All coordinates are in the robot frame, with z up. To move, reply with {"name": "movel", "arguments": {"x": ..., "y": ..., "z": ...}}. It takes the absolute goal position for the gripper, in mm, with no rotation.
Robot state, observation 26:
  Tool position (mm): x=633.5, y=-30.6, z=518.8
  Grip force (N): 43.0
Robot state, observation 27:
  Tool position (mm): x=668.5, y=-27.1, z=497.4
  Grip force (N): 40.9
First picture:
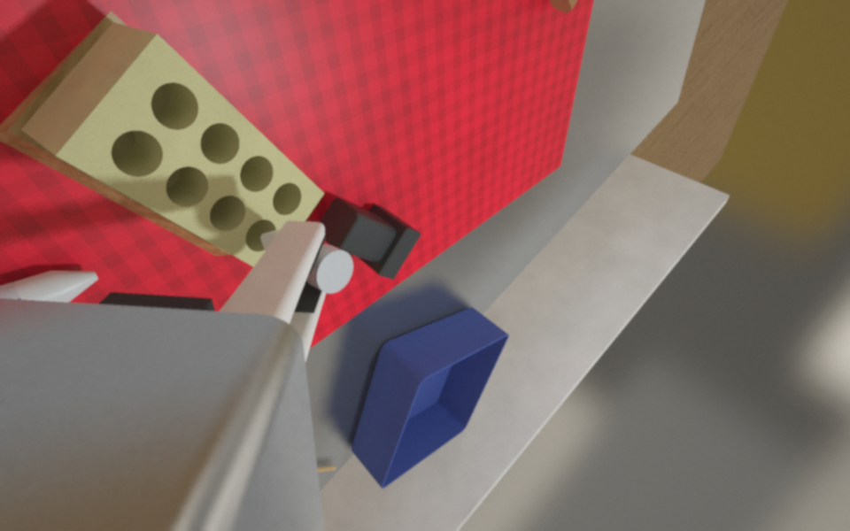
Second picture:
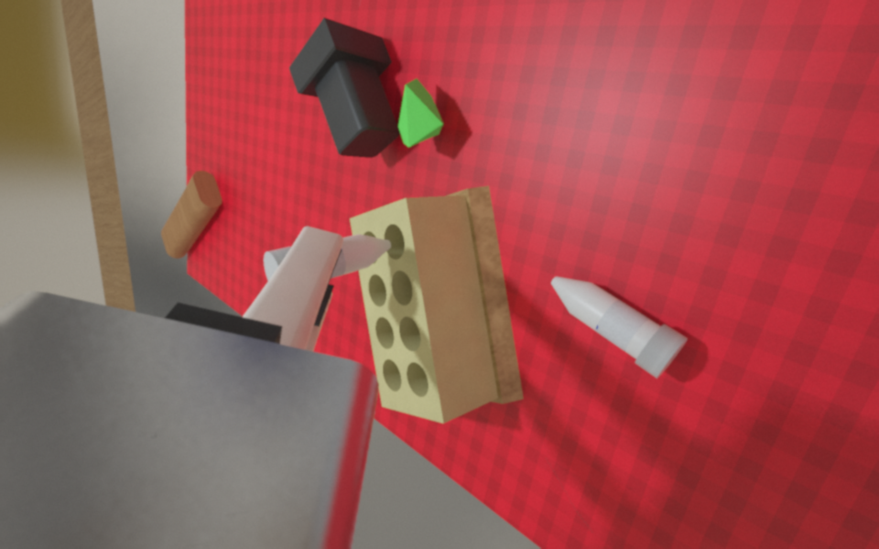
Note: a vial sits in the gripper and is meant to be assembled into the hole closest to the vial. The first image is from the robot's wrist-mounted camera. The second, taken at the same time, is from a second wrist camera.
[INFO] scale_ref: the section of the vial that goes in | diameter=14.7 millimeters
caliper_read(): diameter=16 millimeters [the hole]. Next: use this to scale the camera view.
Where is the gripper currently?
x=668.5, y=-27.1, z=497.4

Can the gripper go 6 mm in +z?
{"name": "movel", "arguments": {"x": 668.5, "y": -27.1, "z": 503.4}}

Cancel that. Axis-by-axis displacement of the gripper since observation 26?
x=35.0, y=3.5, z=-21.4
